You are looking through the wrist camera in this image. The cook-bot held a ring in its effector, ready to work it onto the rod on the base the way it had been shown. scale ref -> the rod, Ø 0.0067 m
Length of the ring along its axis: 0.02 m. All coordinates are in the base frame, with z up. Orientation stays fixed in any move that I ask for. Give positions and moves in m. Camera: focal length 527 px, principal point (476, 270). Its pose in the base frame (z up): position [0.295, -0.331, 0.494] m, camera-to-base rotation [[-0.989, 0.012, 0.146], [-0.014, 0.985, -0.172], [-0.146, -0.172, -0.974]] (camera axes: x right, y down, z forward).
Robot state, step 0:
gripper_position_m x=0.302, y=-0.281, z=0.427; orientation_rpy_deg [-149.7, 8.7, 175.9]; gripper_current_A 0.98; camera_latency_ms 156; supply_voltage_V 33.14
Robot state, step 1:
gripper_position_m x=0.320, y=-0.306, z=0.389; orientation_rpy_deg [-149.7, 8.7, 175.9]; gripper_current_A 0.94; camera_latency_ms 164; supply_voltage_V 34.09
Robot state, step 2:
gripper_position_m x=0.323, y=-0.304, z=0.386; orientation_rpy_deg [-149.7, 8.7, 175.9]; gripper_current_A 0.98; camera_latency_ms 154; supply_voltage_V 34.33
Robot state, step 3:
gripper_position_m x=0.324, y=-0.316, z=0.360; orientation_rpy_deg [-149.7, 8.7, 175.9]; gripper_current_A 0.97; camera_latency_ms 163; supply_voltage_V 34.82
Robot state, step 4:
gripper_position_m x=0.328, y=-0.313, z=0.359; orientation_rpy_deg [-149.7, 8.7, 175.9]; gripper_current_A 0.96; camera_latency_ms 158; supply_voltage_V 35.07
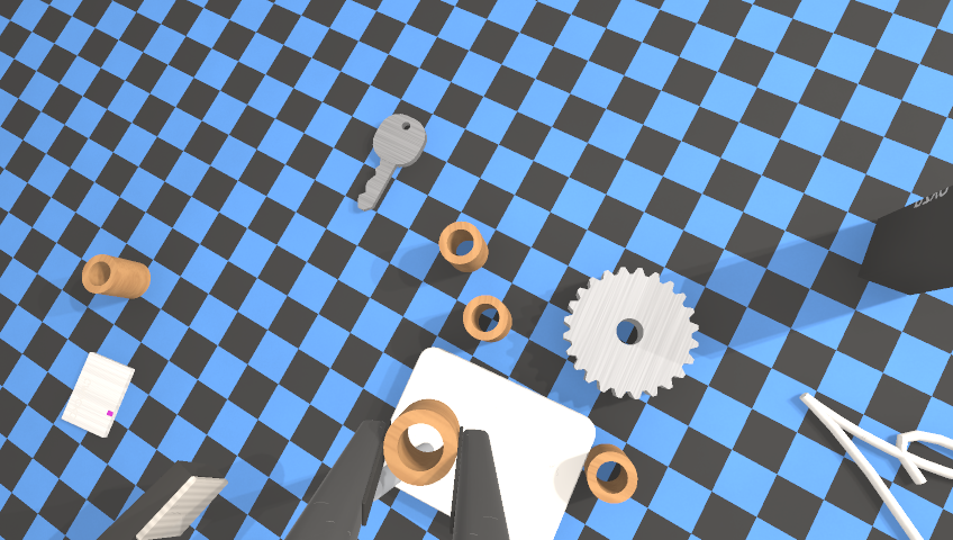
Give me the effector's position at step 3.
x=0.324, y=-0.316, z=0.360
